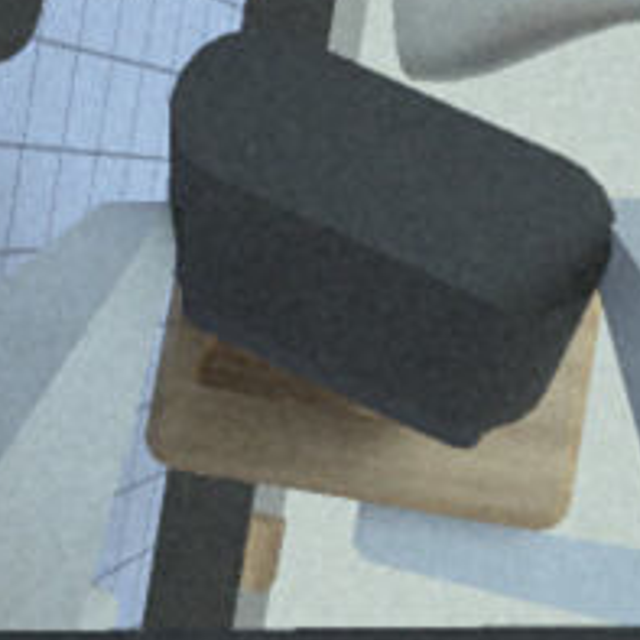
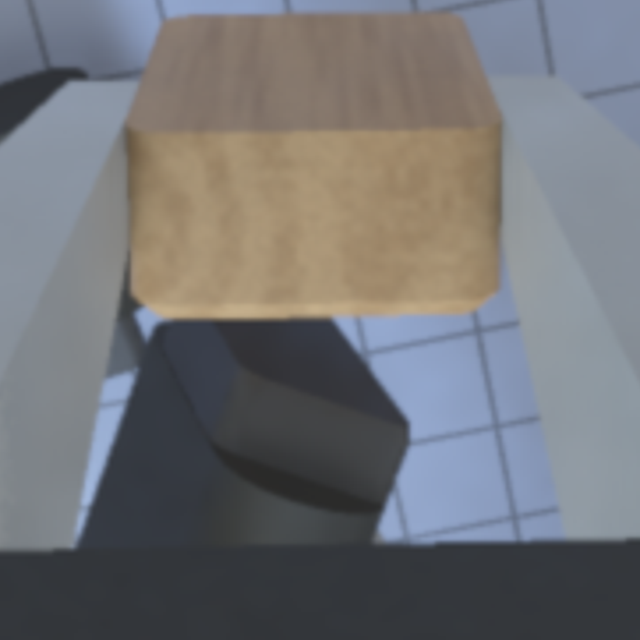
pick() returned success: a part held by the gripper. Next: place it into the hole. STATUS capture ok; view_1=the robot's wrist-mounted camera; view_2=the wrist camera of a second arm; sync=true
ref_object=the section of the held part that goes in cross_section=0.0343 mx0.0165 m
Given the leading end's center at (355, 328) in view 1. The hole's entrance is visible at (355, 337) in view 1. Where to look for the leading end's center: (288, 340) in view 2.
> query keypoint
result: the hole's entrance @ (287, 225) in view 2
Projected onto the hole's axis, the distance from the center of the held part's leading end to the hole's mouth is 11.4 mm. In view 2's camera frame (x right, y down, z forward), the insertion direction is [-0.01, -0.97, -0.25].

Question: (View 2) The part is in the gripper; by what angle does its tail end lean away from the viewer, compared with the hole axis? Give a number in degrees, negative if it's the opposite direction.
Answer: -2.4

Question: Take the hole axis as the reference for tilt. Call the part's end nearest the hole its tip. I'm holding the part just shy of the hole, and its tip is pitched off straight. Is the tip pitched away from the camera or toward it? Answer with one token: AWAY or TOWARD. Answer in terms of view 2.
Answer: AWAY

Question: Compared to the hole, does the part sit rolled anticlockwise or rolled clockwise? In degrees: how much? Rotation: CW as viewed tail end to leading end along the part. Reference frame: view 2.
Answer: clockwise, 15.9°

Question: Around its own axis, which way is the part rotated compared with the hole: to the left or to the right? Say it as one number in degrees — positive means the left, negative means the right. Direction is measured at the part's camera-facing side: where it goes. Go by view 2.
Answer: -15.9
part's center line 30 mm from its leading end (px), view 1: (387, 190)
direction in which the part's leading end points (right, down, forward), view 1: [-0.12, 0.46, 0.88]
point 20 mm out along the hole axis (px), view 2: (290, 424)
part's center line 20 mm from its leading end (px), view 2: (220, 526)
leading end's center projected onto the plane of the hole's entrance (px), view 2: (286, 225)
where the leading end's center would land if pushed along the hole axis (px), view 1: (355, 337)
